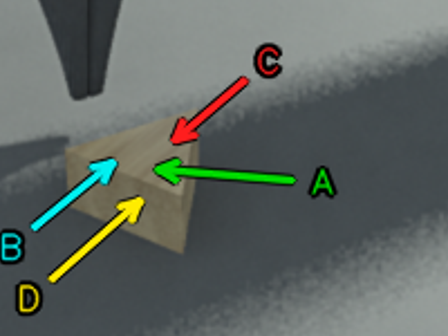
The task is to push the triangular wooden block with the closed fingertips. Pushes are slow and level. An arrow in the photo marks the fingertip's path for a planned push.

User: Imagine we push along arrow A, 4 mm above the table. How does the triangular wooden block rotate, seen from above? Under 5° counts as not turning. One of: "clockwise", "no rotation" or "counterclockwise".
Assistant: counterclockwise
